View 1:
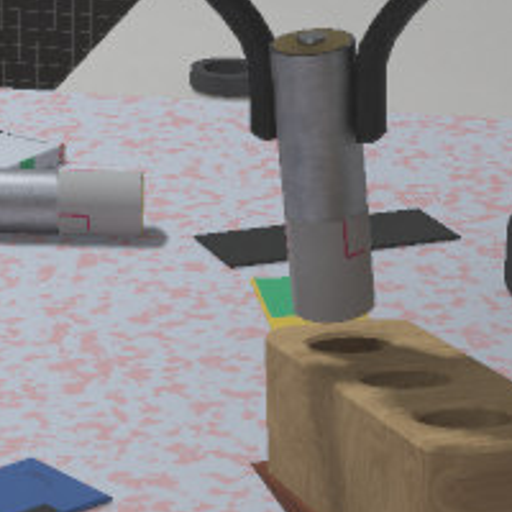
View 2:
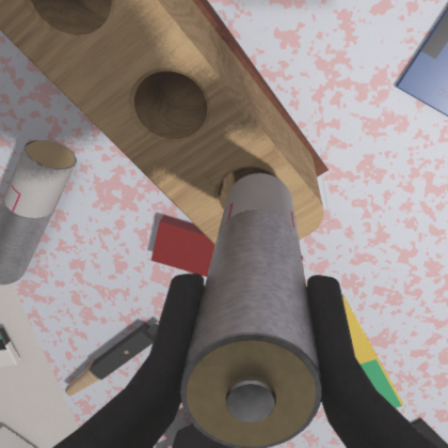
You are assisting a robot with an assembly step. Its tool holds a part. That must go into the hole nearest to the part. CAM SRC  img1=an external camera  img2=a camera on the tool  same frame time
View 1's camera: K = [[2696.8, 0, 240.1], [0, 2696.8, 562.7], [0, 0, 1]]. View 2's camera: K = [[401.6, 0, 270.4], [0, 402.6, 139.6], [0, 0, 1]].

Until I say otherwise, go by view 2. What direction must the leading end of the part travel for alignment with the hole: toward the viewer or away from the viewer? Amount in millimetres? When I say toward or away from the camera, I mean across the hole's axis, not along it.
away, 4.2 mm
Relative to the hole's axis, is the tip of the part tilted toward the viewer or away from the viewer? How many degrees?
away, 12 deg
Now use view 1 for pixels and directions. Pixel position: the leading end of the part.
(334, 307)
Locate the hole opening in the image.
(351, 341)
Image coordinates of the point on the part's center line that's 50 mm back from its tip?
(318, 119)
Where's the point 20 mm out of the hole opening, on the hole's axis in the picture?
(351, 264)
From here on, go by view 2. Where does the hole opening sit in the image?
(250, 197)
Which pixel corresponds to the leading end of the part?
(259, 204)
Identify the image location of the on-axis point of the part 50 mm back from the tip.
(255, 307)
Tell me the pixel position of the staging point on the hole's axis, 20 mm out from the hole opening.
(247, 236)
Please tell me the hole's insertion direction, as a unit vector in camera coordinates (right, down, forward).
[-0.01, -0.44, 0.90]
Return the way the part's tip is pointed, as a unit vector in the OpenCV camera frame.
[-0.01, -0.24, 0.97]
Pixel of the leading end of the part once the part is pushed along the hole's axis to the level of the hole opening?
(260, 188)
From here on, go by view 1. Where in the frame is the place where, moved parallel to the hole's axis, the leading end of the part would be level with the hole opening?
(334, 344)
